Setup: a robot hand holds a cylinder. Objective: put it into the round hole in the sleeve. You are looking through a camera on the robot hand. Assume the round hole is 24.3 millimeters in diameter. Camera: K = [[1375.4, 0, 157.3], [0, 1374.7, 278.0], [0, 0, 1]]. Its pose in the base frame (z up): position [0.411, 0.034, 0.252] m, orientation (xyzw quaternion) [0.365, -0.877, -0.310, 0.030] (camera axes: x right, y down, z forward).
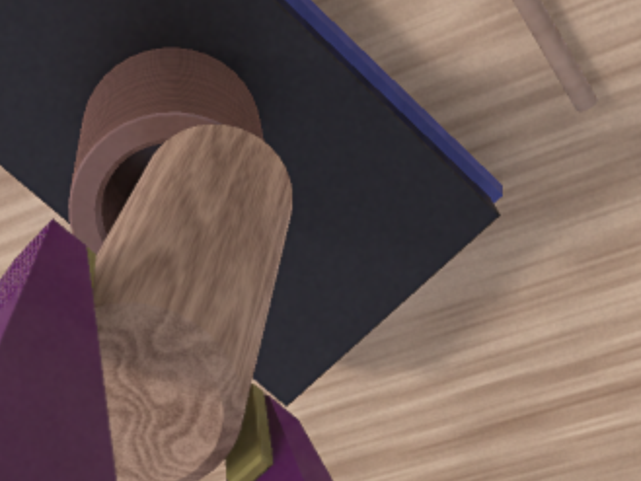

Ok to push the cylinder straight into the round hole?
No. Tilt the cylinder's tail end 9° right and 2° away from the camera, pivoting on its tip. Shift the cylinder 8 mm left and 8 mm away from the camera. Then push it straight in.
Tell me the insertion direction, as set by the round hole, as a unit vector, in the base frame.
[0.00, 0.25, -0.97]
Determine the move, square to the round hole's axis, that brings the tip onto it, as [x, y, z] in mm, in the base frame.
[-0.5, 10.7, 2.8]
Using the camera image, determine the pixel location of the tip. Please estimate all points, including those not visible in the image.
(218, 193)
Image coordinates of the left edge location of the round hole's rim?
(101, 216)
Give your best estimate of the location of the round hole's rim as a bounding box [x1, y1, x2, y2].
[101, 145, 243, 276]
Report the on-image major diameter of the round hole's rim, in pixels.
142
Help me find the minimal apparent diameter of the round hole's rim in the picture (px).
131
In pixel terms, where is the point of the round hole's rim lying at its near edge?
(168, 144)
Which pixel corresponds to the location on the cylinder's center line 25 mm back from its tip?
(195, 250)
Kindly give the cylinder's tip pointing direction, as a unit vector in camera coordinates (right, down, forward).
[0.17, -0.38, 0.91]
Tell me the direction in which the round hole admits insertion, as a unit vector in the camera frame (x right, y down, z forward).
[0.00, -0.41, 0.91]
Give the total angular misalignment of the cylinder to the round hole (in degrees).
10
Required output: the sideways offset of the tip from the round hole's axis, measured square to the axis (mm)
11
